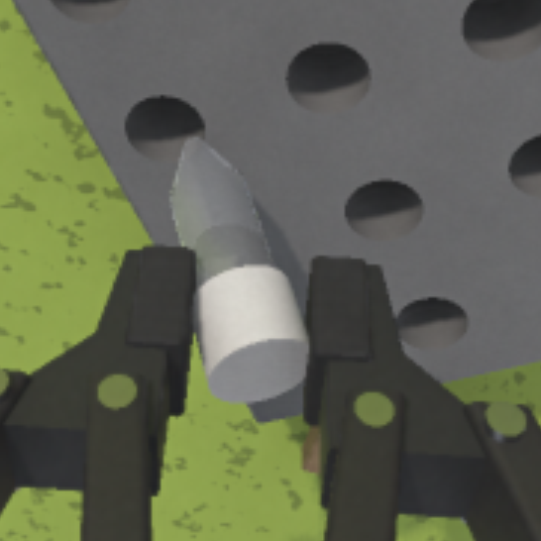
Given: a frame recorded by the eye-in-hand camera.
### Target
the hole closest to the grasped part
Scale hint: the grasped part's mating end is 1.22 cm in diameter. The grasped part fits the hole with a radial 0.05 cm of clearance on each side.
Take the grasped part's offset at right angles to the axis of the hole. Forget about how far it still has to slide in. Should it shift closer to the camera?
Yes

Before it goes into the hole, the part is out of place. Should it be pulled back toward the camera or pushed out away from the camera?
Pulled back

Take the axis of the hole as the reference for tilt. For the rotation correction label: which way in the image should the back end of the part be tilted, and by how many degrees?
Left, 19°

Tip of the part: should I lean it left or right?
Right.

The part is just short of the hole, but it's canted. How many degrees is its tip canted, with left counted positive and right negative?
+19°

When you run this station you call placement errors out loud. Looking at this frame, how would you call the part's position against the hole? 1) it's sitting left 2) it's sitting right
2

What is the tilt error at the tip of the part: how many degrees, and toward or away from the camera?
7° toward the camera

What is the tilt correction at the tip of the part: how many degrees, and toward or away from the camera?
7° away from the camera

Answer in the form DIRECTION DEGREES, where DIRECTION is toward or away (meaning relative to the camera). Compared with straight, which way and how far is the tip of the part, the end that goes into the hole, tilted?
toward 7
